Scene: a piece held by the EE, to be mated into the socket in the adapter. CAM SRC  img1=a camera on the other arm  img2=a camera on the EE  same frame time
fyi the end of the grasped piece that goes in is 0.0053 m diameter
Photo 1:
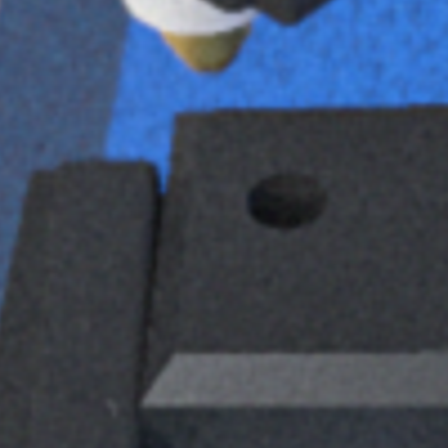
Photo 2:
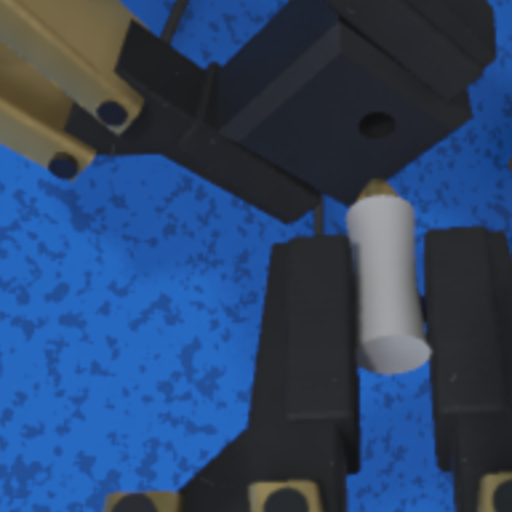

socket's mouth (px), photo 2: [376, 125]
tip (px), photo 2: [377, 185]
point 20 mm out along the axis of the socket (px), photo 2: [387, 232]
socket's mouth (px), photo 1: [286, 200]
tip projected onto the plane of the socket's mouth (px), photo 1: [233, 253]
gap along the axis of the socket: 16.7 mm
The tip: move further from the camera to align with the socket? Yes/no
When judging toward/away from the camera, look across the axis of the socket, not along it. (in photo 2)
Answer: yes
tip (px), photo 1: [211, 58]
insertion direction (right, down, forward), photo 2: [-0.04, -0.84, 0.54]
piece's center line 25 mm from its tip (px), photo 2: [391, 346]
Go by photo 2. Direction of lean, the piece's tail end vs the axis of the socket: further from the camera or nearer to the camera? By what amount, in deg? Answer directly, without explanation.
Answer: 0 degrees
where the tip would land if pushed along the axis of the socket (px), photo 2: [369, 96]
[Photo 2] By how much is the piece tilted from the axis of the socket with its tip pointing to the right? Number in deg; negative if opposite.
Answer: 0
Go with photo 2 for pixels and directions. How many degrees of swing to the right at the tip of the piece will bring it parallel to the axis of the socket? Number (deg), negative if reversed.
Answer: 0
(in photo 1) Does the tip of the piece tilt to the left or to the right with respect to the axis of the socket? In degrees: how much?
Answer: 0 degrees
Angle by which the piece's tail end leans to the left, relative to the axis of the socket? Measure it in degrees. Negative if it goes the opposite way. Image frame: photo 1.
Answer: 0
